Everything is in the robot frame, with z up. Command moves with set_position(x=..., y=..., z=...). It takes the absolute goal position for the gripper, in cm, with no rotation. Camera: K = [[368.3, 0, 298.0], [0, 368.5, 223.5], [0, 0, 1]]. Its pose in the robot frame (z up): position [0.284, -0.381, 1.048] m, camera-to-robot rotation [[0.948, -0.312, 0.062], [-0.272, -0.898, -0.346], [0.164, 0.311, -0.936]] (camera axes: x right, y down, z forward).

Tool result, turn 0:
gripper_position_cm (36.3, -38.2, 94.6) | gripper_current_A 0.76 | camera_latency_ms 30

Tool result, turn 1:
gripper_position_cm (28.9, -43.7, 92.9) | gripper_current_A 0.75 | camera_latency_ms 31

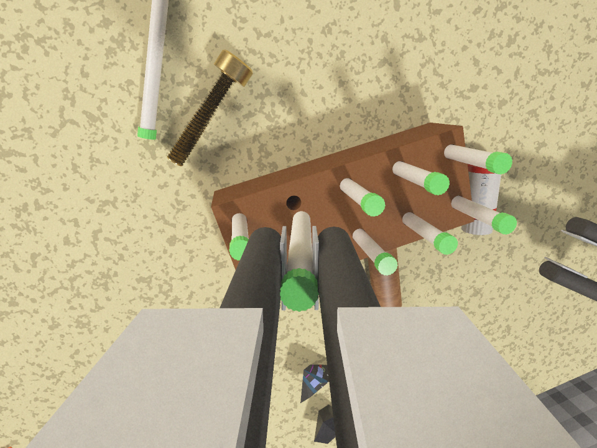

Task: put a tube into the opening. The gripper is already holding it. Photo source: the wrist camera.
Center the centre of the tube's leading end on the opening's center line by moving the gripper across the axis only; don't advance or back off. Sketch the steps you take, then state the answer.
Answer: Now at (28.9, -43.7, 92.9)
Move by (0.2, -0.3, 0.0)
x: 28.9 + 0.2 = 29.1
y: -43.7 - 0.3 = -44.0
z: 92.9 + 0.0 = 92.9
Answer: set_position(x=29.1, y=-44.0, z=92.9)

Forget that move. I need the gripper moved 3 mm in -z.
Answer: set_position(x=28.9, y=-43.7, z=92.6)

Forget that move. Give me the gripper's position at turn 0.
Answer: (36.3, -38.2, 94.6)
